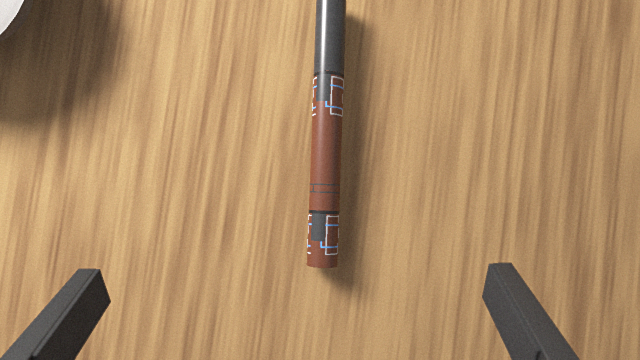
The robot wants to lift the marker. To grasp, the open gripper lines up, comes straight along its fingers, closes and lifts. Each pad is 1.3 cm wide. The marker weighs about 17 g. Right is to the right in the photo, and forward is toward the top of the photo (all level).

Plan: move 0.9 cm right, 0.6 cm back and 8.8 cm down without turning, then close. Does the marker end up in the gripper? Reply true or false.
false

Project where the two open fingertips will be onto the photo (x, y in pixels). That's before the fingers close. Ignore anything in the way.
(215, 261) and (435, 258)

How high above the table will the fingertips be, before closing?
1.6 cm

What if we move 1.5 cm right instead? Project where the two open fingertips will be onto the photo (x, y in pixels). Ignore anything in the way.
(156, 285) and (536, 280)
